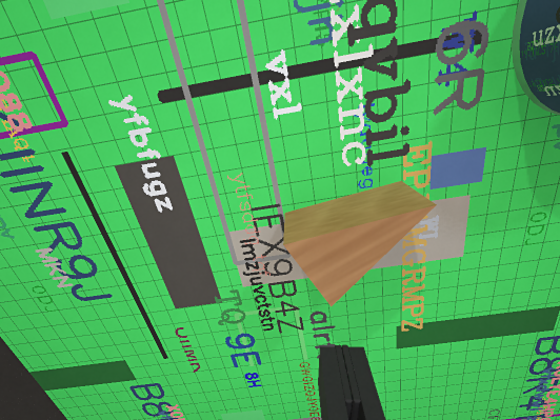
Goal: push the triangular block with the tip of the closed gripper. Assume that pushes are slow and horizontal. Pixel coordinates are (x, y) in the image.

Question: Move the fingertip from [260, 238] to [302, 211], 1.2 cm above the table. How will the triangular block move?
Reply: It slides, and turns clockwise by about 35° (seen from above).
